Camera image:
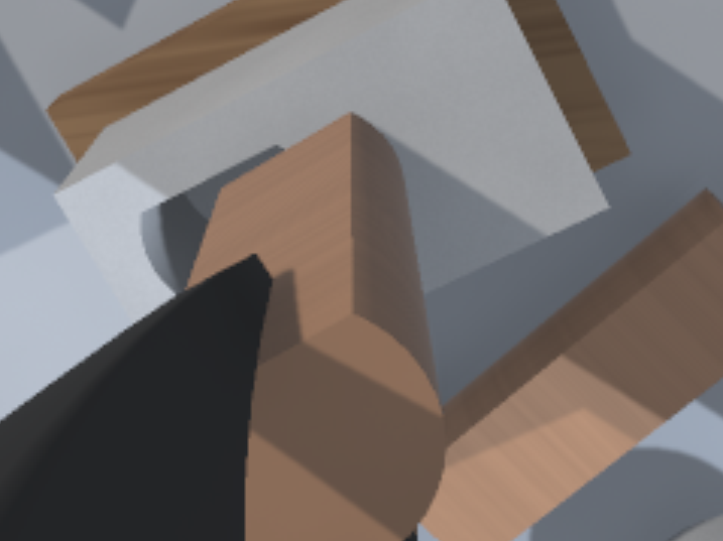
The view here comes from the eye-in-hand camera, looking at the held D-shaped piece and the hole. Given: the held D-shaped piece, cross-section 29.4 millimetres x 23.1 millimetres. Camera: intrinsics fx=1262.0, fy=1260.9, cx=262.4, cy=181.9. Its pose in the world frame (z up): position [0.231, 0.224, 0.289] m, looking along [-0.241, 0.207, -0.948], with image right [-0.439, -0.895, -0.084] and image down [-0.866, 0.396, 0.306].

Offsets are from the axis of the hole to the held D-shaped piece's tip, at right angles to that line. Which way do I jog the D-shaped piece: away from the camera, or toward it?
away
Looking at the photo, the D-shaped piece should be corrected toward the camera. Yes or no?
No
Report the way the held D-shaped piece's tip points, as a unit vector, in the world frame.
[-0.03, 0.03, -1.00]
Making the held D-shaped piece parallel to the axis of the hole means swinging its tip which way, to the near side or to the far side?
Near side
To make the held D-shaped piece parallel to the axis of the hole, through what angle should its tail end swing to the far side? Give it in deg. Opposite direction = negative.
2.4
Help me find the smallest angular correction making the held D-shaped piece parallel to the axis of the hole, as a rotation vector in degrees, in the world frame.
[-2, -1, 0]
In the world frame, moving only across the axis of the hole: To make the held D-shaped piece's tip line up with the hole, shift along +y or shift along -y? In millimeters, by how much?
+y, 14.0 mm
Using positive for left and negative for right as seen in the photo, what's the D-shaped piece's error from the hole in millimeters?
-10.8 mm
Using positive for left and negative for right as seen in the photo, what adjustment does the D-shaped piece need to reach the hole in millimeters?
+10.8 mm
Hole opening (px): (235, 228)
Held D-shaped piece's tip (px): (312, 194)
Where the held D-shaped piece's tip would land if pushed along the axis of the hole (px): (312, 192)
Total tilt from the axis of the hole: 2.5 degrees
